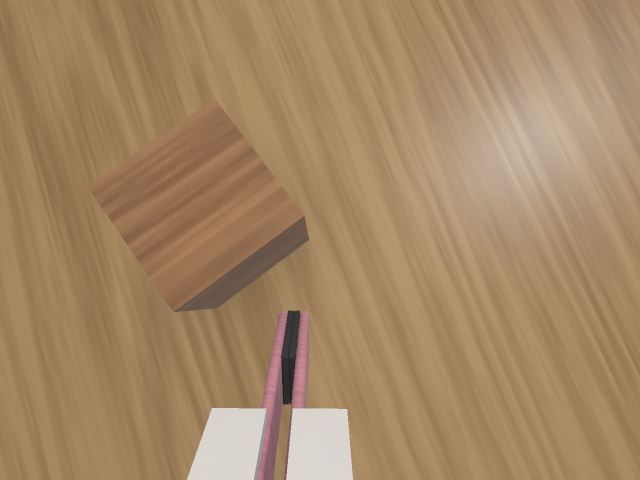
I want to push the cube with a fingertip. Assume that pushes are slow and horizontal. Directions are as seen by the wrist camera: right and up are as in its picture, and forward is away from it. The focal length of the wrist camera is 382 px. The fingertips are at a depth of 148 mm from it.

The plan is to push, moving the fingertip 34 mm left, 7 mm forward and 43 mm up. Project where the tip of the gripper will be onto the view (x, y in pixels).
(211, 220)

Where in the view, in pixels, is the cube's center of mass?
(216, 217)

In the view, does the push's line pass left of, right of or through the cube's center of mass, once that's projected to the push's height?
Through it

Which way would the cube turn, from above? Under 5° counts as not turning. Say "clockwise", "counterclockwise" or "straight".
straight

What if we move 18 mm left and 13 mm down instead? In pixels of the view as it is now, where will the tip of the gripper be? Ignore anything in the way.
(248, 365)

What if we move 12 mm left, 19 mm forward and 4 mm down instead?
(270, 330)

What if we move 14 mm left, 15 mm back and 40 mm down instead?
(252, 456)

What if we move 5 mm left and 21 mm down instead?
(281, 387)
